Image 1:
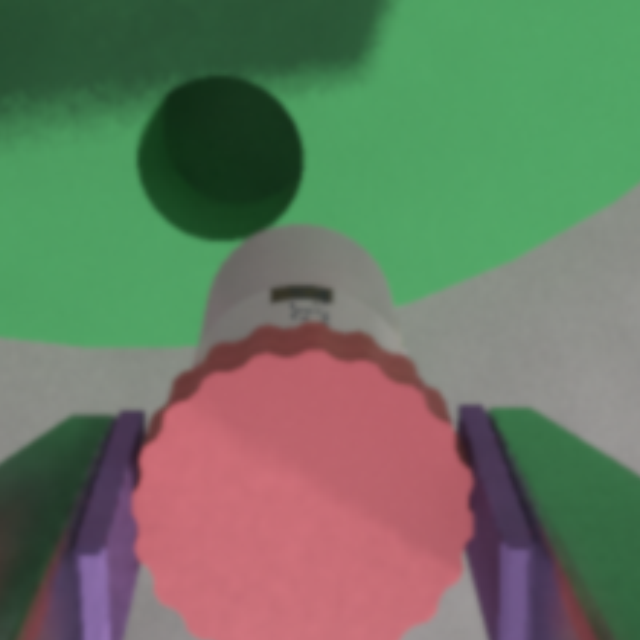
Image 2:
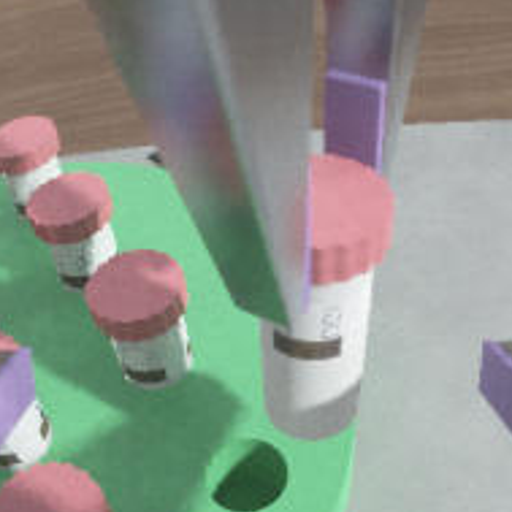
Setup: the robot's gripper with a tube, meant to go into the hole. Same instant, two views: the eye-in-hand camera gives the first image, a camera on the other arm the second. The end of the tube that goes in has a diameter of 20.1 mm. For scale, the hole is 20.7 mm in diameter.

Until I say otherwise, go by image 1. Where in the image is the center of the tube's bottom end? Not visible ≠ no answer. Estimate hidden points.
x=299, y=312
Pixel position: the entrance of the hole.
x=220, y=160
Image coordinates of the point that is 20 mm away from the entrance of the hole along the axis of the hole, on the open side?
x=201, y=190
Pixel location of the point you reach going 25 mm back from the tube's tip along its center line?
x=300, y=386
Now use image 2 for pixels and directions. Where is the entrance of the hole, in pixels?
x=245, y=474
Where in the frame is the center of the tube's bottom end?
x=311, y=404
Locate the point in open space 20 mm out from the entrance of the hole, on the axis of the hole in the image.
x=237, y=432
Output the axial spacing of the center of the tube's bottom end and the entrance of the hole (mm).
25.1
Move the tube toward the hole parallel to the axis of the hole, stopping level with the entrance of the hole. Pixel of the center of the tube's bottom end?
x=312, y=460
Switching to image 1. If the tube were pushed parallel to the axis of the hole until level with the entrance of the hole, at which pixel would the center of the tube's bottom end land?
x=309, y=258
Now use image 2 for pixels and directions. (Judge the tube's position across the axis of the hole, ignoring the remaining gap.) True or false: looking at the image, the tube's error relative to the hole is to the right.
True
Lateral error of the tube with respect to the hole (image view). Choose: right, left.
Right
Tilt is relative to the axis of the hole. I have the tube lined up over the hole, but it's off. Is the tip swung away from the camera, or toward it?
Toward the camera.
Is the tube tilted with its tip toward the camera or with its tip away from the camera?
It's tilted 2.5° with its tip toward the camera.
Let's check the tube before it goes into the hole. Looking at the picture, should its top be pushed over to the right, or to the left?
Left
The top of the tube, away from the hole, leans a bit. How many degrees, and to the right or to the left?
1.9° to the right
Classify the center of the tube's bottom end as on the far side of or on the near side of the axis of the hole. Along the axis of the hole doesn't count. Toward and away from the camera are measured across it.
far side
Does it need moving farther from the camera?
No.
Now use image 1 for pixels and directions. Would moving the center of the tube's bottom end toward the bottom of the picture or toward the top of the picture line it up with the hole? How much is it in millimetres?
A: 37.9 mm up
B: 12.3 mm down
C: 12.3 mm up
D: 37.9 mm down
C
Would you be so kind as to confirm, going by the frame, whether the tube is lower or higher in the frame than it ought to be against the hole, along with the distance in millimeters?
Lower, 12.3 mm
